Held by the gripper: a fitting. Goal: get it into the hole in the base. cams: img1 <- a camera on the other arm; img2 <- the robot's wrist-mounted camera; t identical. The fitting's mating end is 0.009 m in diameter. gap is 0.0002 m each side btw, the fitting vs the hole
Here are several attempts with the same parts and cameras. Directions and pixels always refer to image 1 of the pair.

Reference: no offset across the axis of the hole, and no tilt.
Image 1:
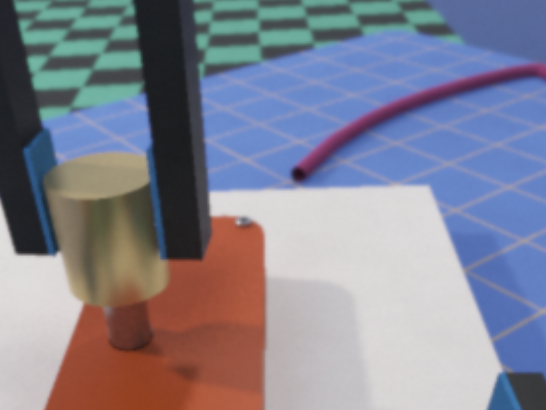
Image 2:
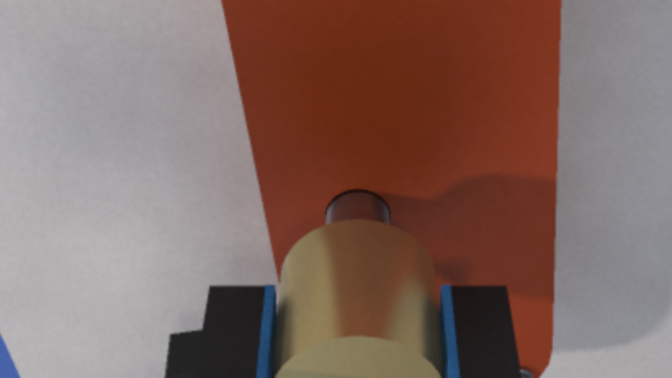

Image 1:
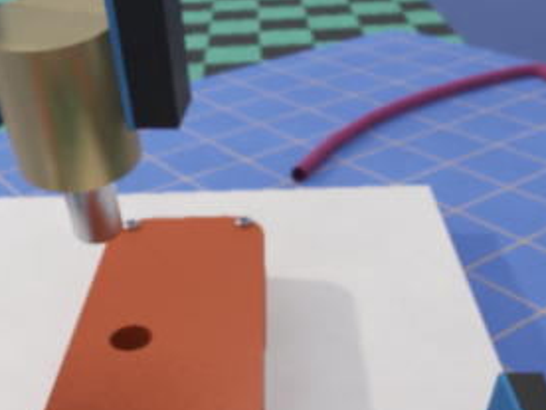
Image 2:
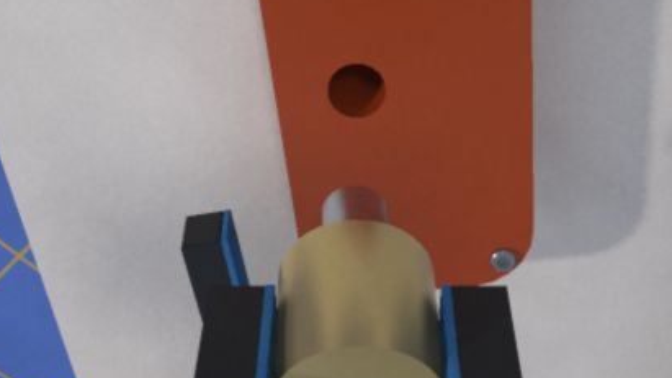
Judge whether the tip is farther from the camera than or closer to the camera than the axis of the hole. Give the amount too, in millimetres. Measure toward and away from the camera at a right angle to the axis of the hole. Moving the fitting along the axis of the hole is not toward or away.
4.8 mm closer
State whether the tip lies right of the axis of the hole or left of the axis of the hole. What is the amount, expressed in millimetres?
2.2 mm left
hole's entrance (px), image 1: (131, 337)
